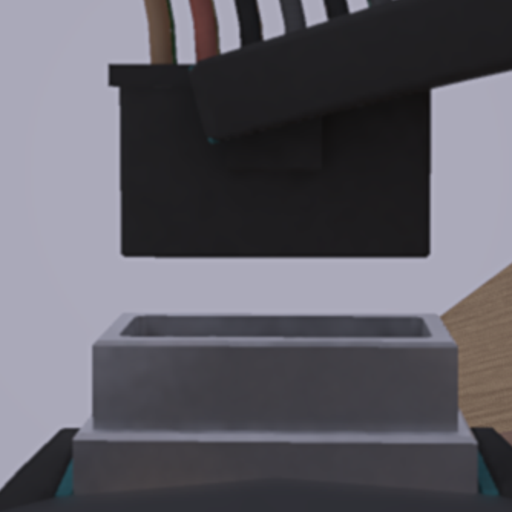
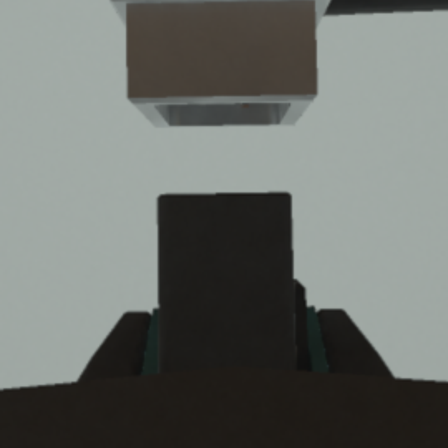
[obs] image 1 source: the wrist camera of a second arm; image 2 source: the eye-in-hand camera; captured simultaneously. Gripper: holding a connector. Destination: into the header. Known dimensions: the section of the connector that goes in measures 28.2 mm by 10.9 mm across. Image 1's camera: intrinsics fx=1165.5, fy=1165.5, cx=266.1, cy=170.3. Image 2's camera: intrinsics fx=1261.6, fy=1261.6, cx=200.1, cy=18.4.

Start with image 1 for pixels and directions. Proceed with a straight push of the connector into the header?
Yes. It's lined up and straight, so slide it straight in.

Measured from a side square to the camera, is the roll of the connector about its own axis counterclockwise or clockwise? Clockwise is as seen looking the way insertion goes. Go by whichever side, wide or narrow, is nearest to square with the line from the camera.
Clockwise

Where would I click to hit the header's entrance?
(276, 326)

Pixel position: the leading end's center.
(276, 251)

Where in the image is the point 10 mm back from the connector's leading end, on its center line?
(276, 145)

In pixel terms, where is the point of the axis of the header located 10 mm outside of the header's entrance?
(276, 221)

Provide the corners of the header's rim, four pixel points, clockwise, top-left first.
(135, 315), (422, 316), (433, 338), (116, 336)

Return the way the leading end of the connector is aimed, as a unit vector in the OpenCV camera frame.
[0.00, 1.00, 0.05]

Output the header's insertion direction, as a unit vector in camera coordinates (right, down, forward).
[0.00, 1.00, 0.05]

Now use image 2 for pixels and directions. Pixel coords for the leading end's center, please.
(225, 194)

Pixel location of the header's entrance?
(223, 115)

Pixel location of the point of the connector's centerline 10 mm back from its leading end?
(227, 306)

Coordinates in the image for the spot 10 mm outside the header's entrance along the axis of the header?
(225, 226)

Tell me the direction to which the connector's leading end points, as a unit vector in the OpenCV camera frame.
[-0.02, -0.99, 0.15]

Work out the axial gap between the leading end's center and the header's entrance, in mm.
7.1 mm

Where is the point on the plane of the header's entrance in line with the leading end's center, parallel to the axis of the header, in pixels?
(223, 115)

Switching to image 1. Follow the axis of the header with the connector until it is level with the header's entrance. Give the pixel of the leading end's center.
(276, 326)
